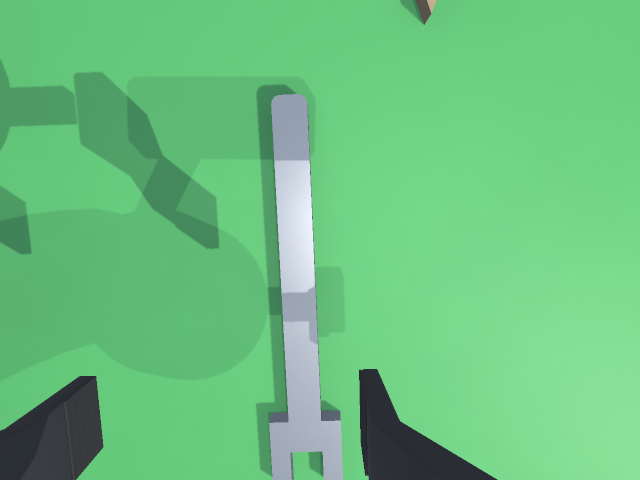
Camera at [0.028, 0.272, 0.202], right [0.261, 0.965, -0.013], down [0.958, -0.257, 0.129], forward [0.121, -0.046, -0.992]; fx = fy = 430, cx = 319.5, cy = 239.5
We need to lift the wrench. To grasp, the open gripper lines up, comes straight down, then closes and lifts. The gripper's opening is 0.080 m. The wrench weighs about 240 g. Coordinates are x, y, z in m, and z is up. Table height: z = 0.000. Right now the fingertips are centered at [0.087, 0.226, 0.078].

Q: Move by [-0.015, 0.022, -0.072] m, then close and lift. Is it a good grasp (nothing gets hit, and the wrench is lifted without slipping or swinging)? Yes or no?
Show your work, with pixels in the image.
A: Open fingertips: [213, 290] and [384, 286]
Their height above the table: 0.006 m
Way in: clear.
The fingers overlap it by 0.003 m from their tips.
Width at the pads: 0.015 m
Once gripped, the pads press on it head-on.
Weight: about 240 g
Center of mass: [300, 319], 0.015 m horizontally from the middle of where it's gripped
The pads can hold that.
Answer: Yes
